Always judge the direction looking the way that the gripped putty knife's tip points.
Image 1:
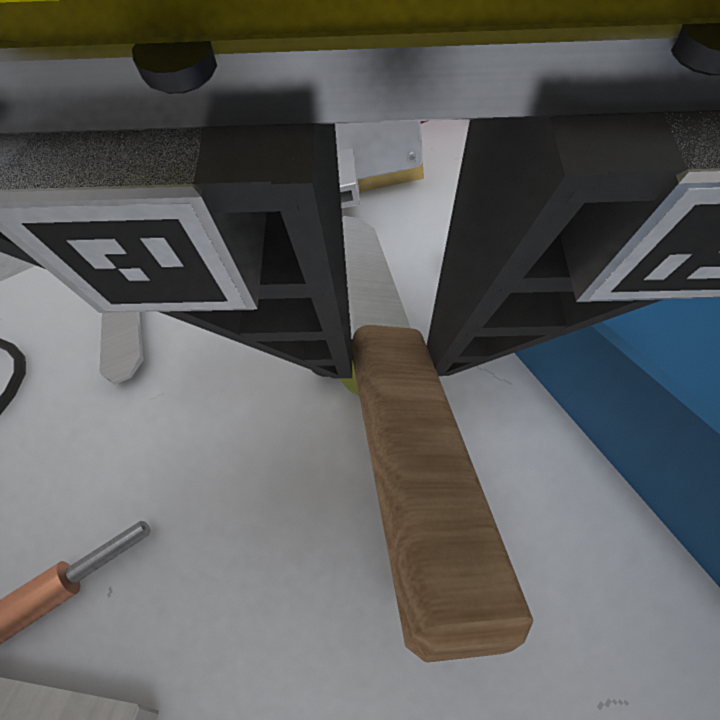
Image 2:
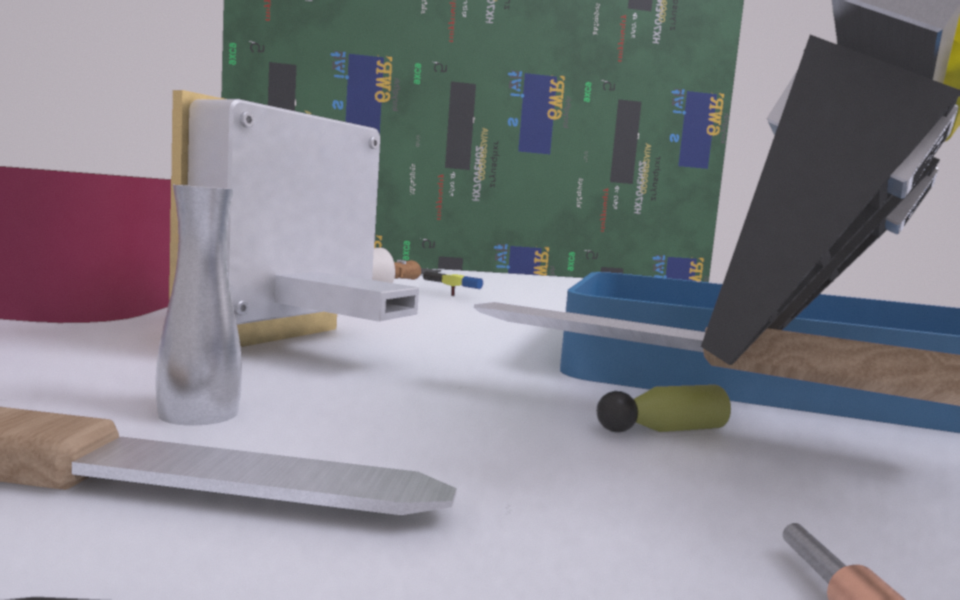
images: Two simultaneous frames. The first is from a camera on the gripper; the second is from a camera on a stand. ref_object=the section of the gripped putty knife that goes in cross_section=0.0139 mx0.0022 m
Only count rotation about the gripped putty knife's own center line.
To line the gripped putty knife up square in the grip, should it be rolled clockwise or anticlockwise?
anticlockwise
